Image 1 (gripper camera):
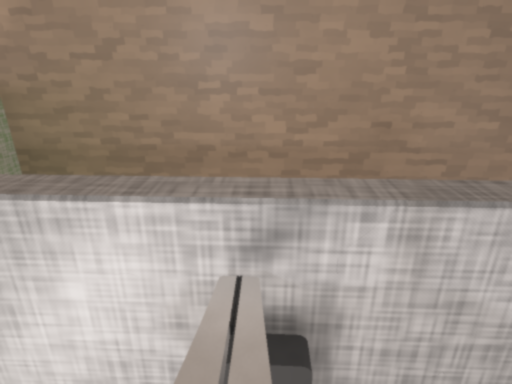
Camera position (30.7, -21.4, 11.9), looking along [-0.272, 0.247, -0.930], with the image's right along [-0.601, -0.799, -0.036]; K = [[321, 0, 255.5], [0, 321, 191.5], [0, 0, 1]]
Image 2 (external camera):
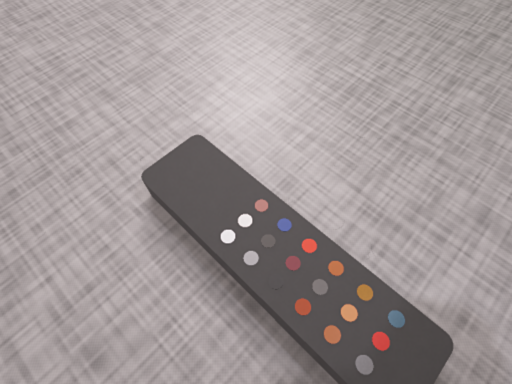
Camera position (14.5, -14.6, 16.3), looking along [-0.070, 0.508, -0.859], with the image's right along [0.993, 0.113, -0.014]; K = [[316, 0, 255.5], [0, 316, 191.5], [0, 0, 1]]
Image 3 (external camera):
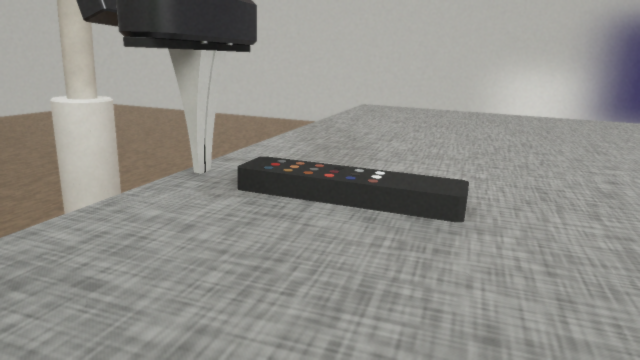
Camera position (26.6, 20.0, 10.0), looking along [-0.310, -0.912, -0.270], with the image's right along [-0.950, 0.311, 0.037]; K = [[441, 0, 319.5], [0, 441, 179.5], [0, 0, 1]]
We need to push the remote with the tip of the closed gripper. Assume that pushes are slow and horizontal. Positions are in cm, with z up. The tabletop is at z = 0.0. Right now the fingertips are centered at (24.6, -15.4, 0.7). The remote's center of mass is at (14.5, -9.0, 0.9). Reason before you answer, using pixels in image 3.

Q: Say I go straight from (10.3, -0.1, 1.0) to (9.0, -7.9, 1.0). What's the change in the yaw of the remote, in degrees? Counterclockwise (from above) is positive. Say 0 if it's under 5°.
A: Center of mass: (349, 185)
Path: (472, 221) to (423, 183)
Looking along the push, its line passes 5.7 cm right of the center of mass.
Pushing on the right turns it counterclockwise.
Answer: 31
